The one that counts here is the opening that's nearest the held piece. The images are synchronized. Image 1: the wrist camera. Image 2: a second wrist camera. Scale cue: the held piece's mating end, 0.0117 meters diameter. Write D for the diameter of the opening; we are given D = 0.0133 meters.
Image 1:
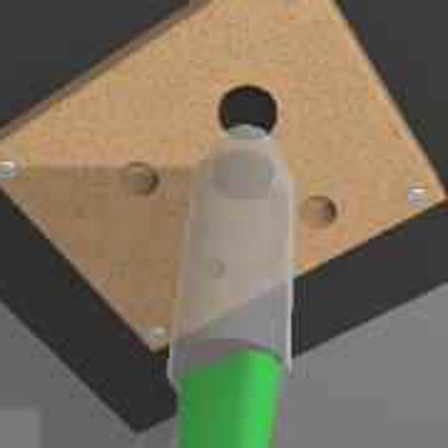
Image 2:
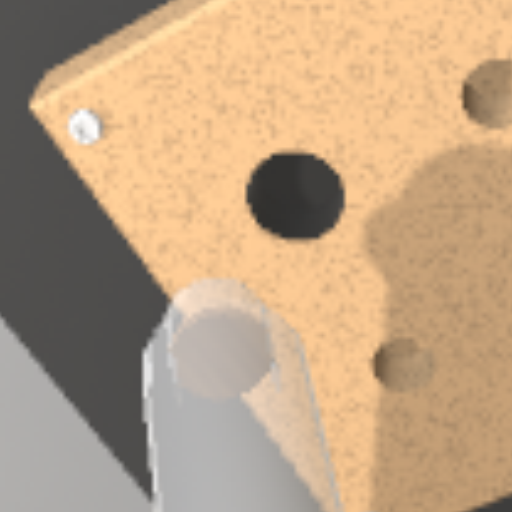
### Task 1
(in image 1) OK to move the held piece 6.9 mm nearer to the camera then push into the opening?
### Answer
No. That move goes the wrong way. Tilt the held piece's rear end 2 degrees to the right and 13 degrees nearer to the camera, pivoting on its tip. Move the held piece 6.9 mm further from the camera. Then push it straight in.
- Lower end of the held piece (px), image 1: (246, 149)
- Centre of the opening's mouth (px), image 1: (247, 113)
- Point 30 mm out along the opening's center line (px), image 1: (246, 179)
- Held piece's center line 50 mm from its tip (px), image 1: (229, 364)
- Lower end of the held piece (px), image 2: (215, 317)
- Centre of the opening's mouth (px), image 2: (295, 197)
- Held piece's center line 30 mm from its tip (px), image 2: (244, 486)
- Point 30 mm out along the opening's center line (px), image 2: (274, 317)
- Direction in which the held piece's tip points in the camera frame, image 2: [-0.18, -0.66, 0.73]
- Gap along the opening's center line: 30.9 mm
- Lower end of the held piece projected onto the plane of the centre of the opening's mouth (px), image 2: (244, 193)
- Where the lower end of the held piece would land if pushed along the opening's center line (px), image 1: (247, 84)
